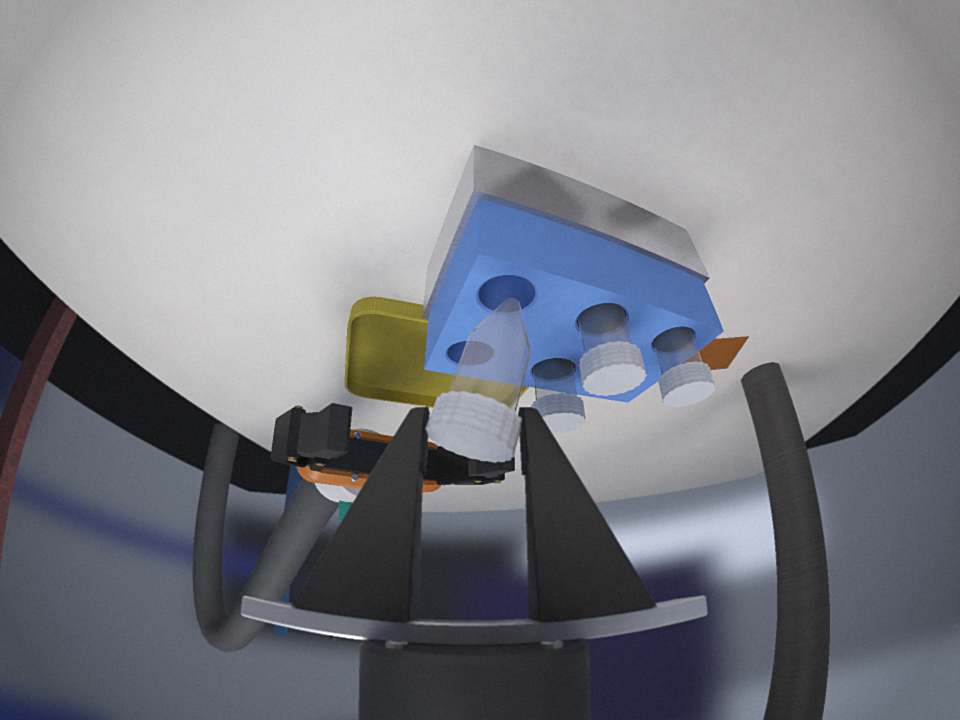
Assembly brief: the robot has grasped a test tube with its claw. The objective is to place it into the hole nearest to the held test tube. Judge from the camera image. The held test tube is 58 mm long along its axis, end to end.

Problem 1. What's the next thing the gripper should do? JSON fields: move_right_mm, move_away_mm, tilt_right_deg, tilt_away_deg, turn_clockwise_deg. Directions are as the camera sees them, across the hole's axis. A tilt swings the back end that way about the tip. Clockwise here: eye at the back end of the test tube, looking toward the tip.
{"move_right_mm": -2.1, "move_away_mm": 11.7, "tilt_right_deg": 16, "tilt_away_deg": 1, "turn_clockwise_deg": 0}

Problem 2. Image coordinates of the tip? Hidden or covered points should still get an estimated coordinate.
(512, 303)

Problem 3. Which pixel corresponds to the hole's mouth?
(507, 296)

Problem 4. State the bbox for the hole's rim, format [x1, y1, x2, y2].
[478, 276, 535, 314]

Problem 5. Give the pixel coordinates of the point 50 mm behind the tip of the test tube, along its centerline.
(476, 422)

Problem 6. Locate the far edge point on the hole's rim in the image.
(508, 314)

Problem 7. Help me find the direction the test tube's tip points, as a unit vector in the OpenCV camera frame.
[0.27, -0.82, 0.50]

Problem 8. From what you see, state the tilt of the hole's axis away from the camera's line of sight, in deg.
49 degrees

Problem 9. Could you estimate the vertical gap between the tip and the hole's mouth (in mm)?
13.6 mm

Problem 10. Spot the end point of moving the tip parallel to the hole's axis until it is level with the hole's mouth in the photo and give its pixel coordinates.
(510, 277)

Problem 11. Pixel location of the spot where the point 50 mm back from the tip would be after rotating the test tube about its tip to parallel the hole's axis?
(520, 426)
